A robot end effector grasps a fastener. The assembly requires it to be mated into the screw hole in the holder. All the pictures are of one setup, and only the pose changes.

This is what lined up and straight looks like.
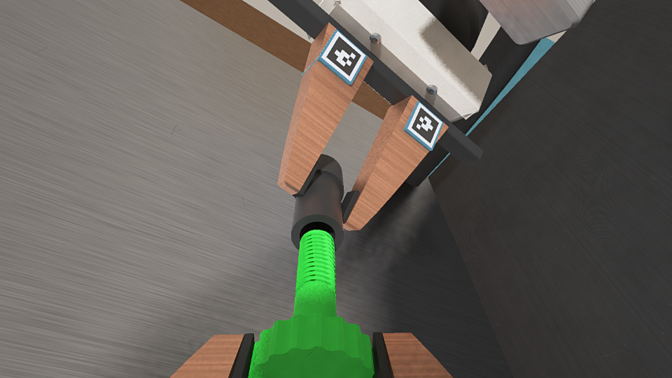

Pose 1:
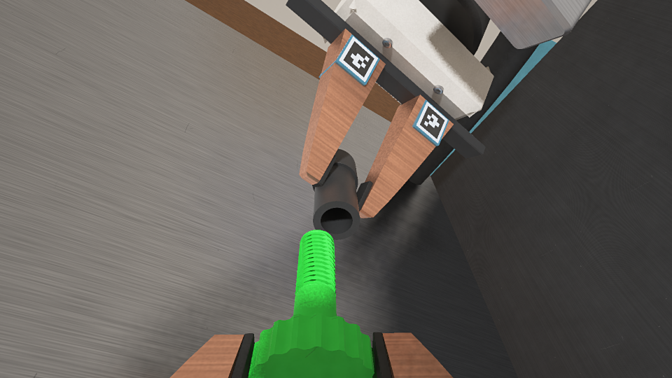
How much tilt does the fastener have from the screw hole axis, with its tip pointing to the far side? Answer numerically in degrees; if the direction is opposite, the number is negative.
0.0

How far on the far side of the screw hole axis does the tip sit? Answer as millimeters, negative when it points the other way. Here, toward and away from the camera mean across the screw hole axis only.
-3.6

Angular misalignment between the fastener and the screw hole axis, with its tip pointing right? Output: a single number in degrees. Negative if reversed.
-0.2

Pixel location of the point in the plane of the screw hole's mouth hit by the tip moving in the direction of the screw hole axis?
(318, 213)

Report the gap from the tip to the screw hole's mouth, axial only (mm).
18.0

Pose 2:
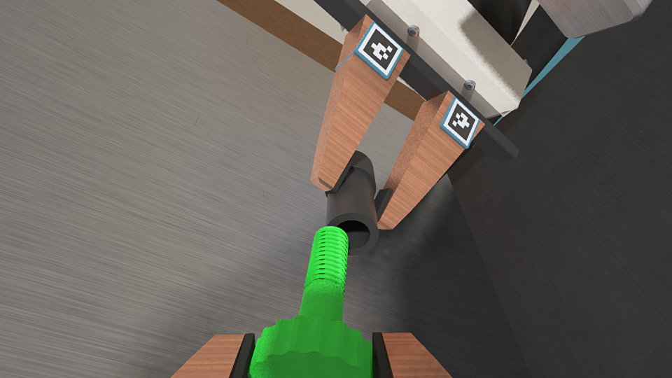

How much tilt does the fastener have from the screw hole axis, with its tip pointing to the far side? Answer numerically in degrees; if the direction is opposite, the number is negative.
-1.5

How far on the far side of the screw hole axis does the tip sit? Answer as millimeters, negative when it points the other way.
0.4

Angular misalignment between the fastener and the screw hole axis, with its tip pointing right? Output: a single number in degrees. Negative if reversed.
3.5

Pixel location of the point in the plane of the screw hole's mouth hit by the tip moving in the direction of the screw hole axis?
(331, 235)

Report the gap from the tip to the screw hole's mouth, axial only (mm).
1.7

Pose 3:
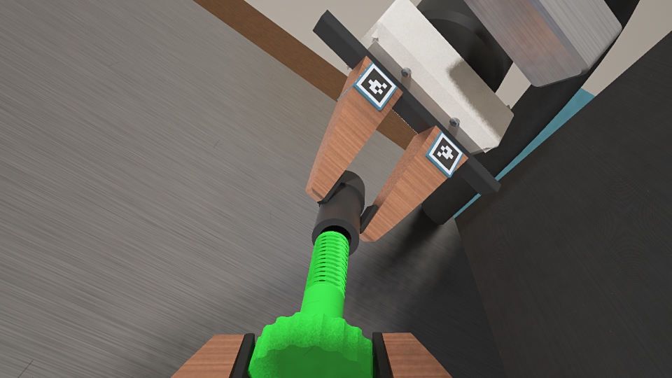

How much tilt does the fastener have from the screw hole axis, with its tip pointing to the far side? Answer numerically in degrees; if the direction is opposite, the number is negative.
-4.4

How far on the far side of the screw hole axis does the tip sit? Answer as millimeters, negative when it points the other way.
-7.2

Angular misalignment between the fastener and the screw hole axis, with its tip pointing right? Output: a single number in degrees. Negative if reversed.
-1.0

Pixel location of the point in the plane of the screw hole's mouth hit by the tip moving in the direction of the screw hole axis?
(336, 223)

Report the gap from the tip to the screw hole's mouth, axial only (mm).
14.5

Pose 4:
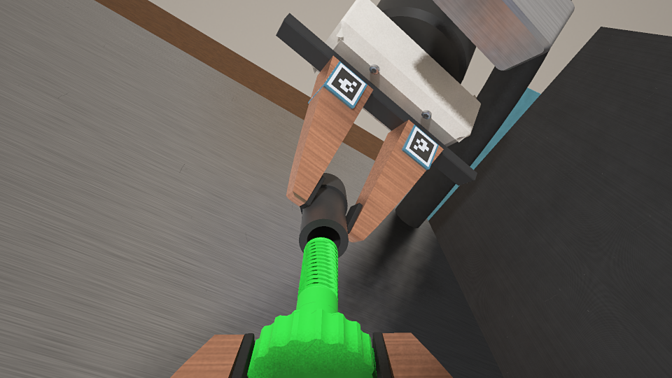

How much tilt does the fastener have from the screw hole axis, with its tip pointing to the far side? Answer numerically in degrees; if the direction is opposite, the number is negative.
-3.3

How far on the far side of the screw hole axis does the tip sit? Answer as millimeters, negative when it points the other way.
-1.6

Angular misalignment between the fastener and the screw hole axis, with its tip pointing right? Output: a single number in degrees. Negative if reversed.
1.6

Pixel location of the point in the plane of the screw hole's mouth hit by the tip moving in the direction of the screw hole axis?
(321, 237)

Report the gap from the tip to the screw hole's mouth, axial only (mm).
9.3

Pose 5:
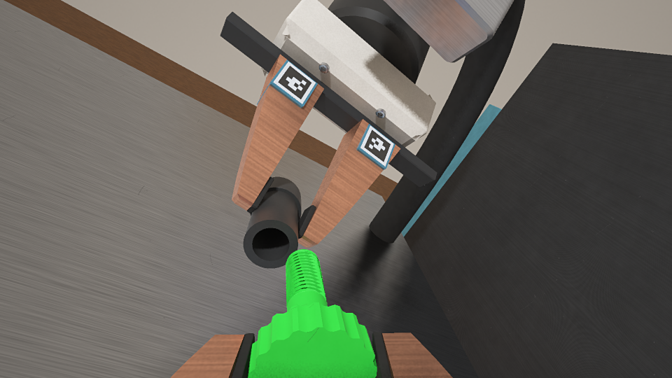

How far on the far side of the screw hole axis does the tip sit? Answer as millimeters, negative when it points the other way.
6.7

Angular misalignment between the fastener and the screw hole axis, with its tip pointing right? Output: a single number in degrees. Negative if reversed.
-2.1

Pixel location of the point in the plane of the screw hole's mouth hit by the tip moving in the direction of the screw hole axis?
(302, 262)

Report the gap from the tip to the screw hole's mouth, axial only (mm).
0.3

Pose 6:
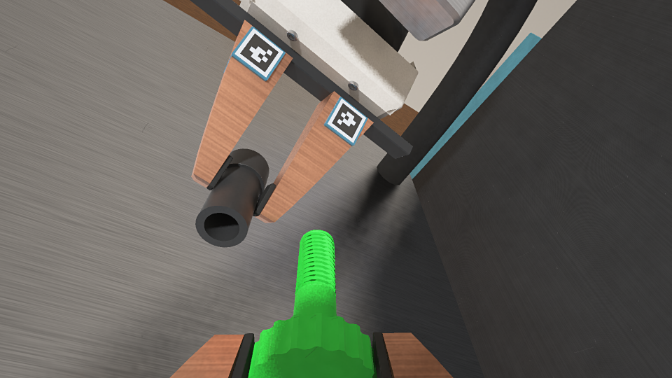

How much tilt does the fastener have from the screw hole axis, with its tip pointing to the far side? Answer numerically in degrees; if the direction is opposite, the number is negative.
0.0

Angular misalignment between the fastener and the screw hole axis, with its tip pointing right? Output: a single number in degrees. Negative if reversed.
0.0

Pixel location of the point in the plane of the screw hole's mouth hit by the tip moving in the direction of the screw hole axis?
(317, 227)

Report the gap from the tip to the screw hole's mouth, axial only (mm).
9.1

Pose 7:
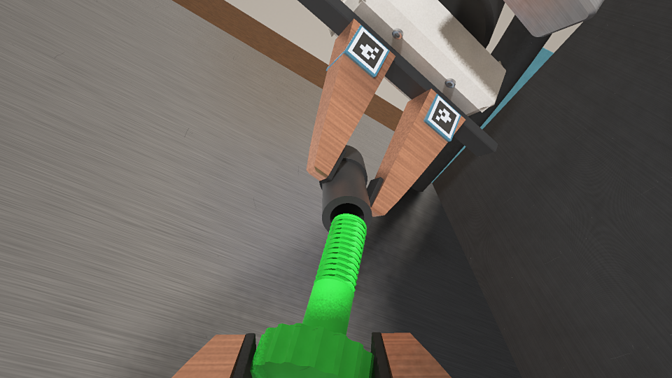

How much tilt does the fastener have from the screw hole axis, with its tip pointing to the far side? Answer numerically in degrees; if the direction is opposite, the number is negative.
-12.5

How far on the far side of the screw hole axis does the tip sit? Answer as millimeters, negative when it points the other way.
-5.6

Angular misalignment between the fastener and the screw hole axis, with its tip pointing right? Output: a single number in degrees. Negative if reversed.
14.8

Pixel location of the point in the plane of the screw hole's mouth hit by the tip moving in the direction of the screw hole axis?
(347, 204)

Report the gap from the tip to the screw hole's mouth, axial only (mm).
13.4
